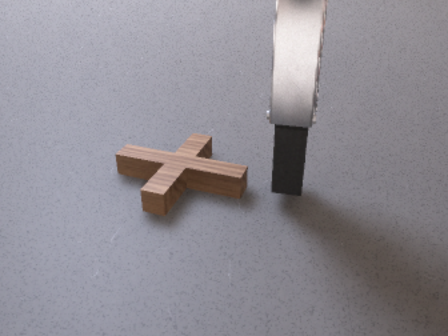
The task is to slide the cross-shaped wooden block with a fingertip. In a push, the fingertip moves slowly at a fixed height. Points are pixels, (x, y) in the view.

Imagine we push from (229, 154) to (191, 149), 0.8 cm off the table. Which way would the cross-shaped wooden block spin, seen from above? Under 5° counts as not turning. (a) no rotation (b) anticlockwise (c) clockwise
b
